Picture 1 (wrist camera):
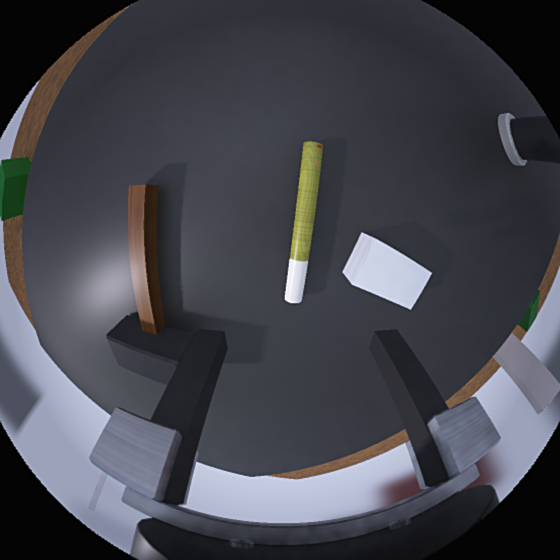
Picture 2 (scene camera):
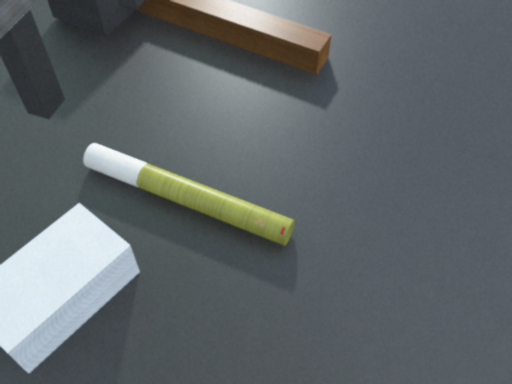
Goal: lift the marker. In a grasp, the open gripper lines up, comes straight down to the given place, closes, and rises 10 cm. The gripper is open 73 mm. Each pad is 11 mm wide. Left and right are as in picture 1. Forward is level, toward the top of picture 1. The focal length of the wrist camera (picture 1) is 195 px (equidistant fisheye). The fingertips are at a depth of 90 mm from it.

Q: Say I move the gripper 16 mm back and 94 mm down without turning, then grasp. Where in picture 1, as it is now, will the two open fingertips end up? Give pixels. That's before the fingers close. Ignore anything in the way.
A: [254, 287] and [330, 288]

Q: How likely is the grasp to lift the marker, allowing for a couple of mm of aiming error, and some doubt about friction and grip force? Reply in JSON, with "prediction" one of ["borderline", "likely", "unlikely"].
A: {"prediction": "likely"}

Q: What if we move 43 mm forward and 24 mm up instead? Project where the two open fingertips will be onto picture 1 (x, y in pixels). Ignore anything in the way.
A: [187, 275] and [424, 279]

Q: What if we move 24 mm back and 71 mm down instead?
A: [250, 307] and [334, 308]

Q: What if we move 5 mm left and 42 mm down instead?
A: [235, 298] and [342, 299]

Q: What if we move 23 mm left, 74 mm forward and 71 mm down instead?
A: [215, 189] and [315, 188]
